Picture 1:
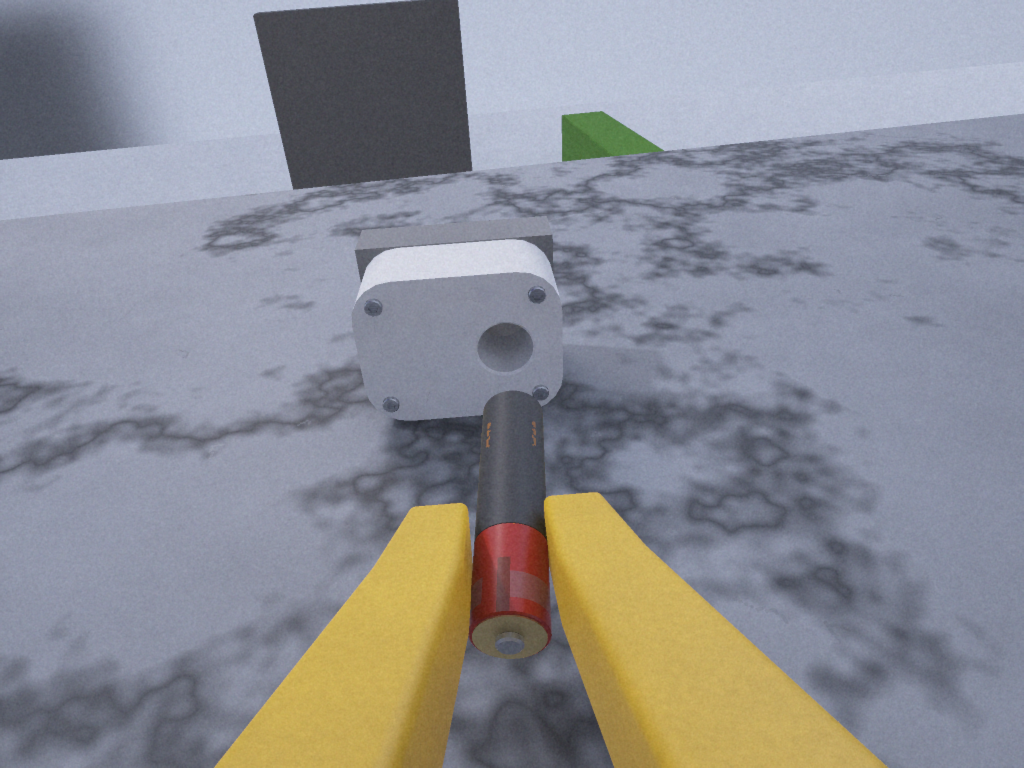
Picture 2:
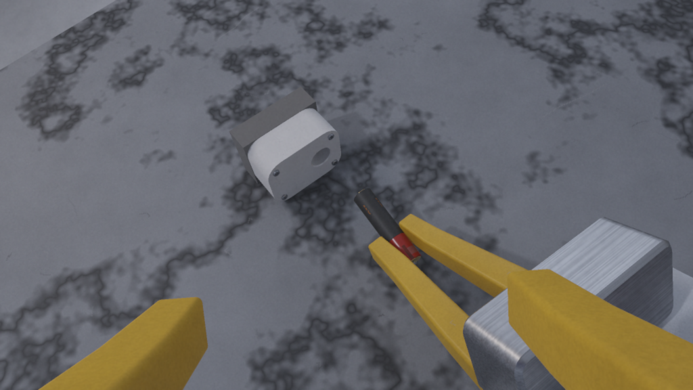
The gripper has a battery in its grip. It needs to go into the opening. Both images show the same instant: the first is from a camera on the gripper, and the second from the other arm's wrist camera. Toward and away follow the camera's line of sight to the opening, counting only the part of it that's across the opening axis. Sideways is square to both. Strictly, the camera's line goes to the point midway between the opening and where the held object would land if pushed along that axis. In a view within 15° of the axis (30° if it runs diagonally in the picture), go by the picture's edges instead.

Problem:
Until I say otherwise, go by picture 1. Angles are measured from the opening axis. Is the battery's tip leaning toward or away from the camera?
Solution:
It's leaning toward the camera.
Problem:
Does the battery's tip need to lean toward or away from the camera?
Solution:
It needs to lean away from the camera.
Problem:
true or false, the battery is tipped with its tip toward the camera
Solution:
true
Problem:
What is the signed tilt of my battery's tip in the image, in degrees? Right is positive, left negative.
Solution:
5°
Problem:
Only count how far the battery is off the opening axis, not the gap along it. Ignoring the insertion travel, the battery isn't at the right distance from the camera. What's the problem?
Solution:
It's too close to the camera.
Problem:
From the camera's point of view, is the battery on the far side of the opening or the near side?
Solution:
The near side
